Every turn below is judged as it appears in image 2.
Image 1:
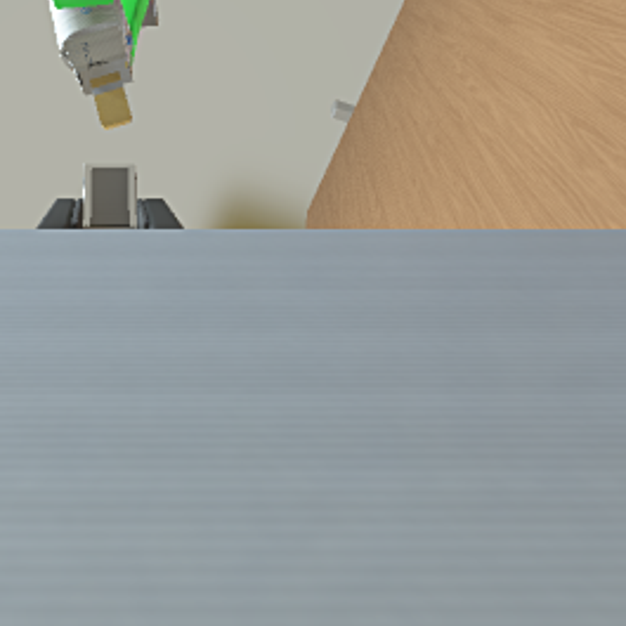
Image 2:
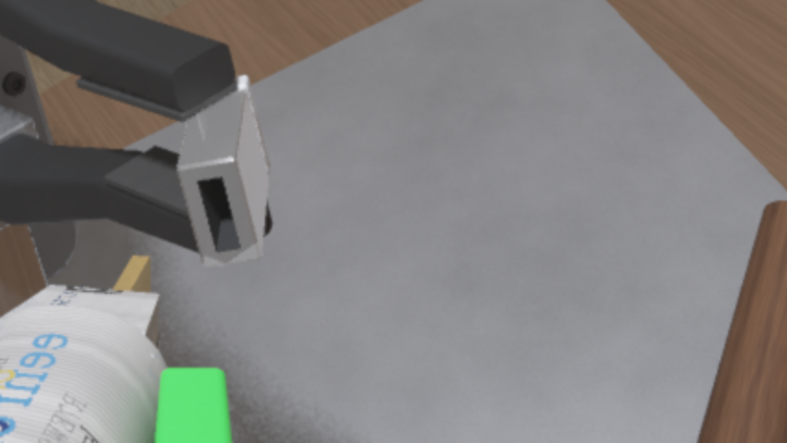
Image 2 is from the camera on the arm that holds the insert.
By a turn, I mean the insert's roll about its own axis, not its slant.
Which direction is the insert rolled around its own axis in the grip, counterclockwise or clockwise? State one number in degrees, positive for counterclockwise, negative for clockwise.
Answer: -1
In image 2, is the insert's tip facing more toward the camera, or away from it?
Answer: Away
